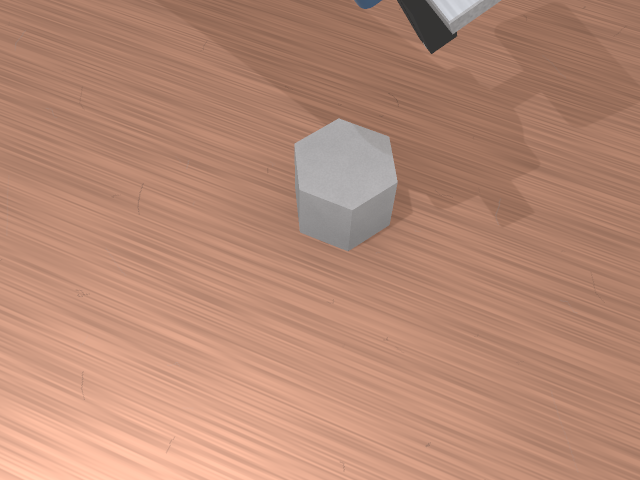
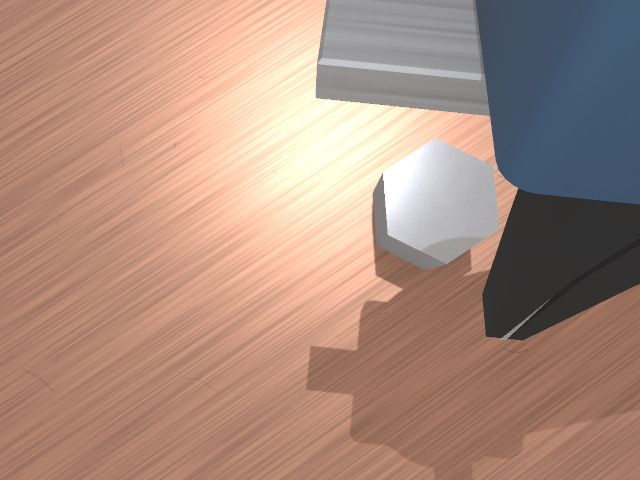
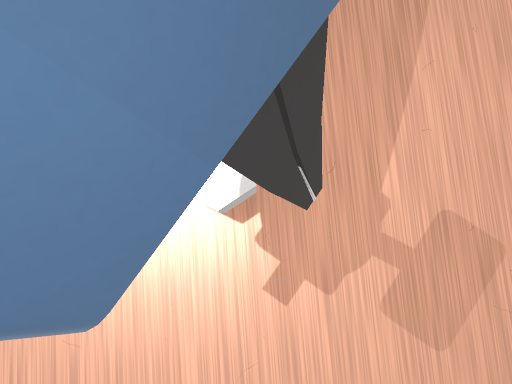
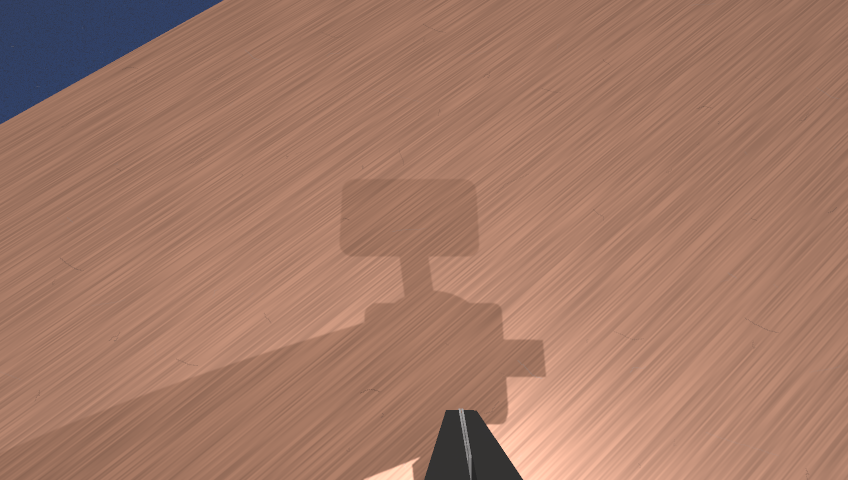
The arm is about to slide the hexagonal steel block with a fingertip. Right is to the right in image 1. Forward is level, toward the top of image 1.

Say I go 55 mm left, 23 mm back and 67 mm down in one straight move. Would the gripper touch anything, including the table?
Yes
